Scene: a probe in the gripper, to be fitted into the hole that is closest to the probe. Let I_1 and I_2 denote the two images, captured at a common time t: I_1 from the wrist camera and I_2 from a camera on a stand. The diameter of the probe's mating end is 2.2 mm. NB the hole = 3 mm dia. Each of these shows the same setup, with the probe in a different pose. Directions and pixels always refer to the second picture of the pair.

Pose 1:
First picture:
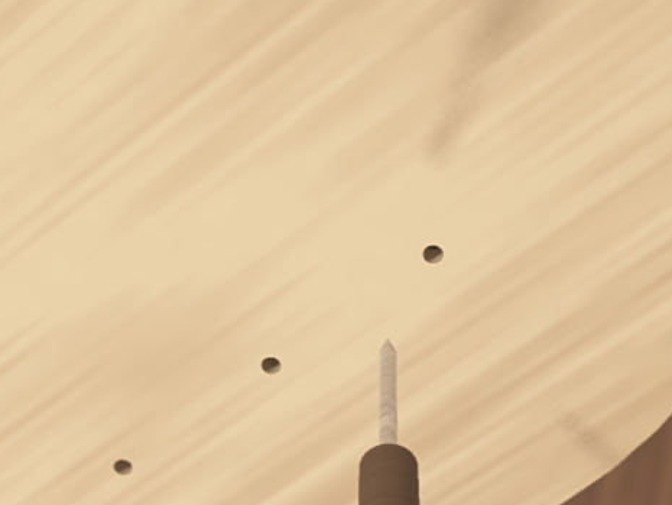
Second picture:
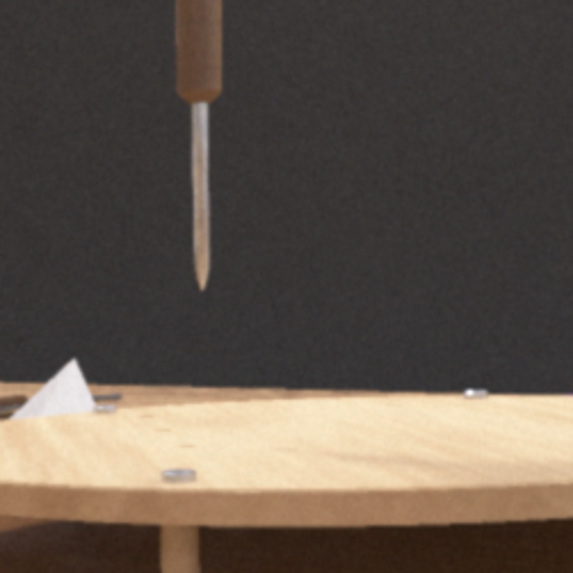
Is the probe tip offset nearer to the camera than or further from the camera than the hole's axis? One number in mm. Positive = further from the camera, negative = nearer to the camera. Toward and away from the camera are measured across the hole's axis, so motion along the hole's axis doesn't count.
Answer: 5
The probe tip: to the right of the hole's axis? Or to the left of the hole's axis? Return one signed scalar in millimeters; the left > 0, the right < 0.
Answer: -3
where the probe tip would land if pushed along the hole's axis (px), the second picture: [204, 442]

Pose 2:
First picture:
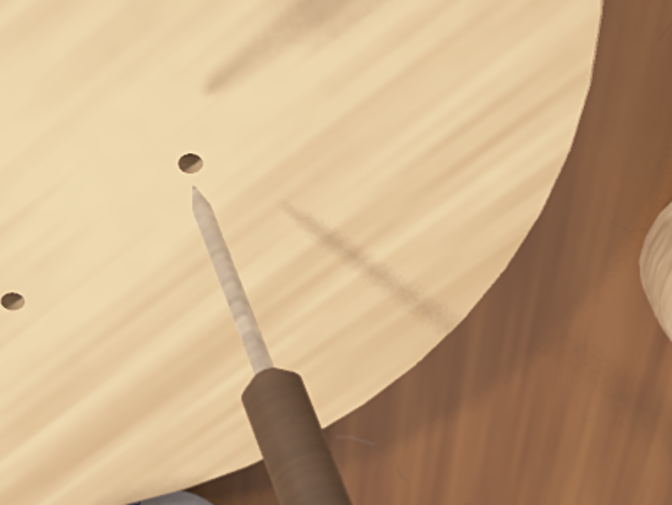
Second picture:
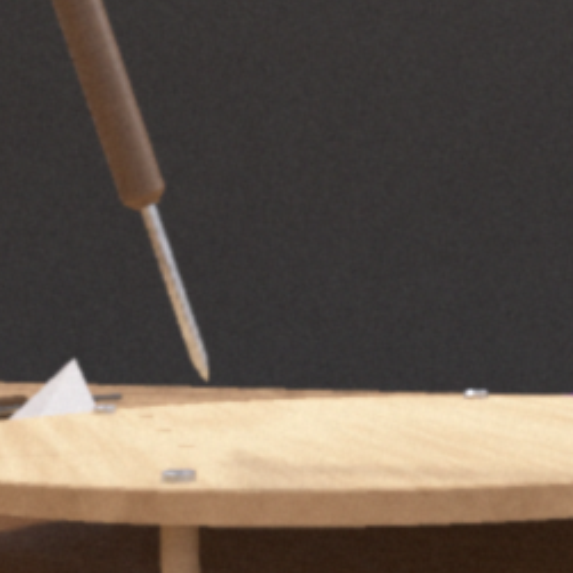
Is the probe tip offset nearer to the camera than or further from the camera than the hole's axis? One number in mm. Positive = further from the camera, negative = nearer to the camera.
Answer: -2
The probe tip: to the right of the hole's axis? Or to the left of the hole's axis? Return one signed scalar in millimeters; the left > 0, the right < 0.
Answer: -3
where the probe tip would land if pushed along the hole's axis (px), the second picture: [208, 446]

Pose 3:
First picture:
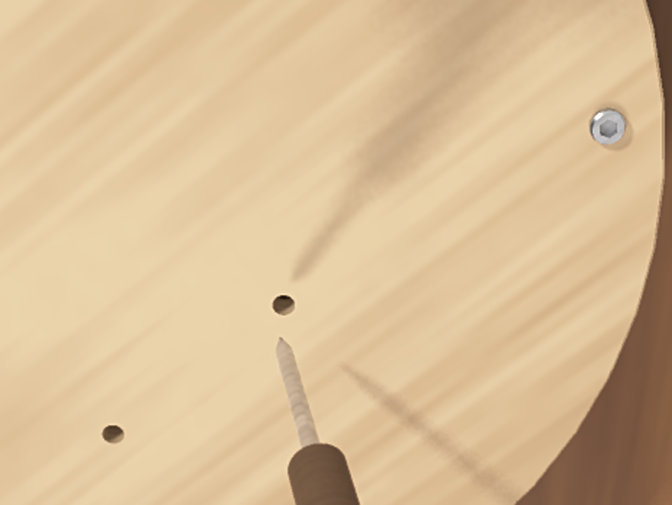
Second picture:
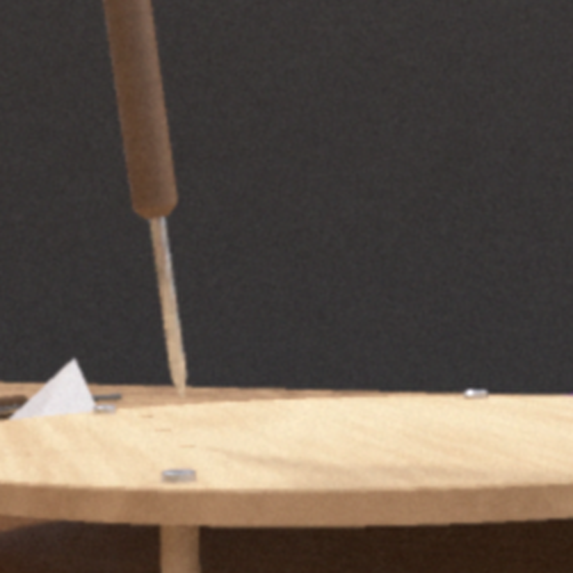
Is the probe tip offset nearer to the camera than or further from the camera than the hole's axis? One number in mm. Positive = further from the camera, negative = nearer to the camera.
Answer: 1
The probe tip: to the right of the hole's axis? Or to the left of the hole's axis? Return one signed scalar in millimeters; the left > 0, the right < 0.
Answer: 1
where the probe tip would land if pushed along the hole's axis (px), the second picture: [182, 445]

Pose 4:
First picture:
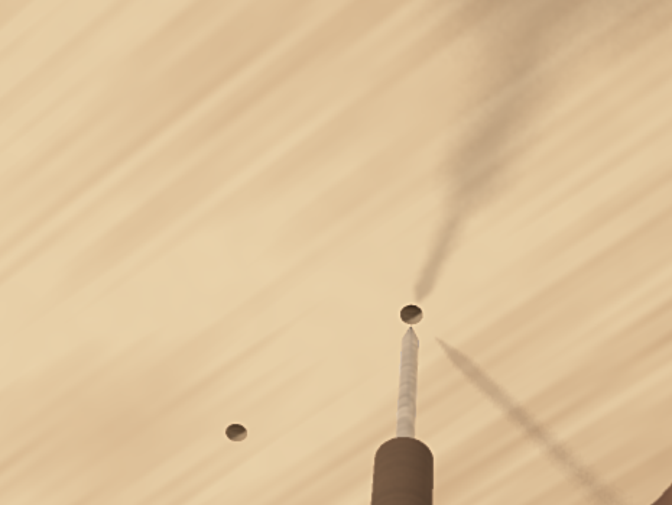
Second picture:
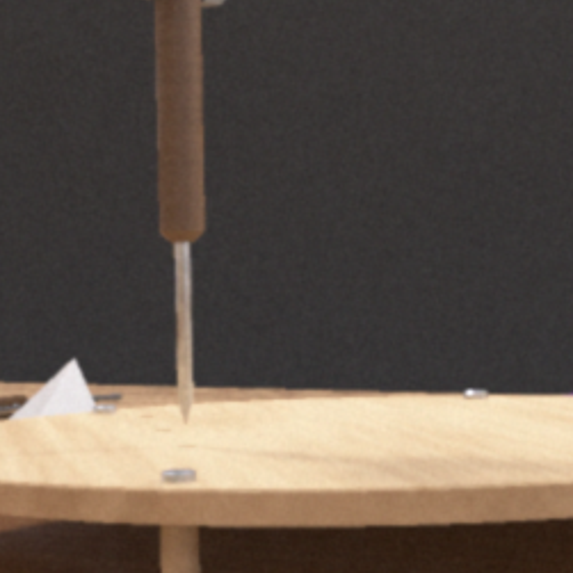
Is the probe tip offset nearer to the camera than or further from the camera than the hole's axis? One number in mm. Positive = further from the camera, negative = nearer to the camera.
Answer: 0
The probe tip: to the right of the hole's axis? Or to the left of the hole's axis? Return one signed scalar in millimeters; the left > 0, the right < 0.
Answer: 0
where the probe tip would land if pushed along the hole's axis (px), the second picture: [186, 445]
